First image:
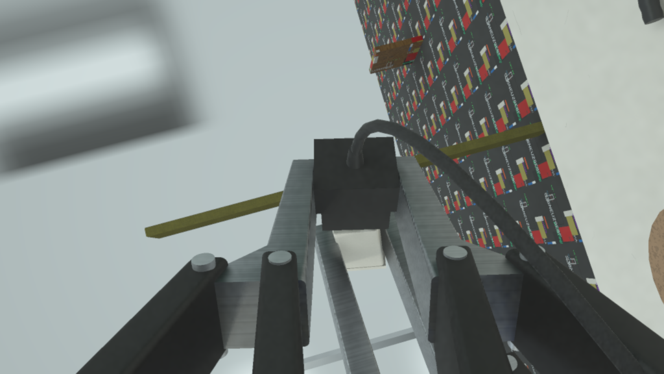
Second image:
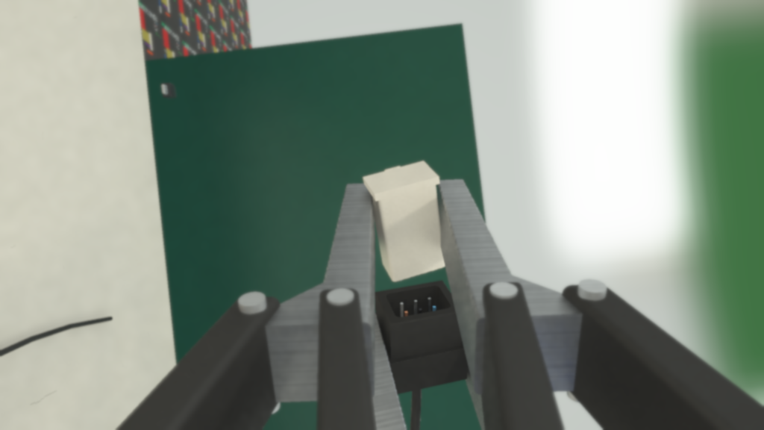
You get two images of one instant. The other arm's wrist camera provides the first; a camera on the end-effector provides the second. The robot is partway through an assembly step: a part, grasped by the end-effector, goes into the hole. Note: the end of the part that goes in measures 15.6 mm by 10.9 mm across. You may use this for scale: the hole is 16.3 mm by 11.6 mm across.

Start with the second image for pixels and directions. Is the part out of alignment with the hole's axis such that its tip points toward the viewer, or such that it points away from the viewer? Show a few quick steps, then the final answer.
Tip at (413, 265)
20 mm back along its center line: (404, 202)
If it were straight, that would be at (414, 200)
The difference has a component of 1.2 px toward the viewer
At about 1.67 px/mm, that's 1.2 / 1.67 = 0.7 mm
Its tail end leans asin(0.7 / 20) = 2° that way, so its tip points away from the viewer
=> Away

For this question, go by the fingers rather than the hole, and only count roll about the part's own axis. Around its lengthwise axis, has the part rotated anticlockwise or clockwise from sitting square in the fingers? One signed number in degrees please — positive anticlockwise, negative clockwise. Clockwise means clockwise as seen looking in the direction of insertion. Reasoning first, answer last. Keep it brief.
Across its tip, its midline runs from (387, 272) to (439, 257)
Square in the fingers, that would run from (386, 268) to (441, 261)
So it's rolled about 16° anticlockwise
=> 16

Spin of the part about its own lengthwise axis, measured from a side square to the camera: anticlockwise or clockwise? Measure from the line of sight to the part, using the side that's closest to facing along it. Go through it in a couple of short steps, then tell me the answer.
Across its tip, its midline runs from (387, 272) to (439, 257)
Square to the camera, that would run from (386, 269) to (441, 260)
So it's rolled about 14° anticlockwise
=> Anticlockwise

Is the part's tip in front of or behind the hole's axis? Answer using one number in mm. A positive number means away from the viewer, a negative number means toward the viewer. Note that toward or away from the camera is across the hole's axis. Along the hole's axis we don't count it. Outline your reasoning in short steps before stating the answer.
The second image: tip at (413, 265), hole at (418, 300)
The first image: tip at (354, 218), hole at (354, 209)
Let g be the gap along the axis, d the offset away from the second image's camera, and s the offset to the right in the second image
s ≈ -1.3 mm
In the second image it looks 9.9 mm out along the axis: 0.81 g + 0.59 d = 9.9
In the first image it looks 3.3 mm out along the axis: 0.57 g - 0.76 d + 0.31 s = 3.3
Solving: g = 10.2 mm, d = 2.8 mm
=> 2.8

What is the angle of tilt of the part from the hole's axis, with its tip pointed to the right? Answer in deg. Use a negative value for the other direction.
8
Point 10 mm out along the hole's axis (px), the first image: (354, 226)
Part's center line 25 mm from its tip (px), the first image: (362, 253)
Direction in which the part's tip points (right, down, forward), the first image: [-0.16, -0.59, -0.79]
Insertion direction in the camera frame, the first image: [-0.03, -0.61, -0.79]
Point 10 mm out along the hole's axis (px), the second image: (418, 271)
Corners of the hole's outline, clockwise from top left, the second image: (385, 294), (437, 285), (452, 307), (396, 317)
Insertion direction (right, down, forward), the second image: [0.02, 0.89, 0.46]
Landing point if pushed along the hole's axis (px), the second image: (413, 294)
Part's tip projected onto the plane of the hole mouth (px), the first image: (354, 201)

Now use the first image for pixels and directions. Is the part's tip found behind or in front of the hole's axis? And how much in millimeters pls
Behind, 3.1 mm

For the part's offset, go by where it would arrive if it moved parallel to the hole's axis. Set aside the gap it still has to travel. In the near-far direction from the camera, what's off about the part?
It's too far from the camera.
